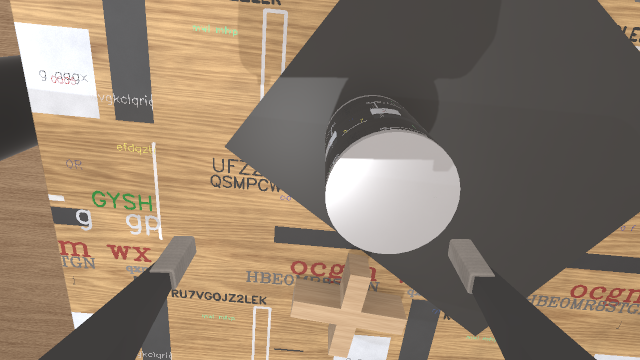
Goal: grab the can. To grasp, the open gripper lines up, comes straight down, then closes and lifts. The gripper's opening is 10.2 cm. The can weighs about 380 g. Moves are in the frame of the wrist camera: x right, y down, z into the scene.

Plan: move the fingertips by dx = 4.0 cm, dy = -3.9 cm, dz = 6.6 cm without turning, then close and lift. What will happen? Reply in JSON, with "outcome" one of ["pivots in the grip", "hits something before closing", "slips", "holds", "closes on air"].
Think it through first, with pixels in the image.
Open fingertips: [302, 157] and [479, 159]
Their height above the table: 9.2 cm
Way in: clear.
The fingers overlap it by 1.8 cm from their tips.
Width at the pads: 6.8 cm
Once gripped, the pads press on it about 20° from head-on.
Weight: about 380 g
Center of mass: [379, 163], 1.6 cm horizontally from the middle of where it's gripped
The pads can hold that.
Answer: {"outcome": "holds"}

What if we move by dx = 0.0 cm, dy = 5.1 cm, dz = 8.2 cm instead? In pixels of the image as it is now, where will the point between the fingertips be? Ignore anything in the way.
[321, 304]

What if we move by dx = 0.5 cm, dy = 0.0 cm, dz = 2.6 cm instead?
[332, 236]

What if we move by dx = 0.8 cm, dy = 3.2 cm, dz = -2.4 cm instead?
[345, 352]

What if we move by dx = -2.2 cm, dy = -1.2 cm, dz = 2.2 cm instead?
[273, 211]

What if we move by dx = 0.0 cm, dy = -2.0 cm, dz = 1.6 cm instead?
[321, 195]

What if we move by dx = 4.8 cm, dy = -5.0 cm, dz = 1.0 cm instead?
[433, 125]

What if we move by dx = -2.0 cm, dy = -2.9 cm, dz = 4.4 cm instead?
[283, 175]
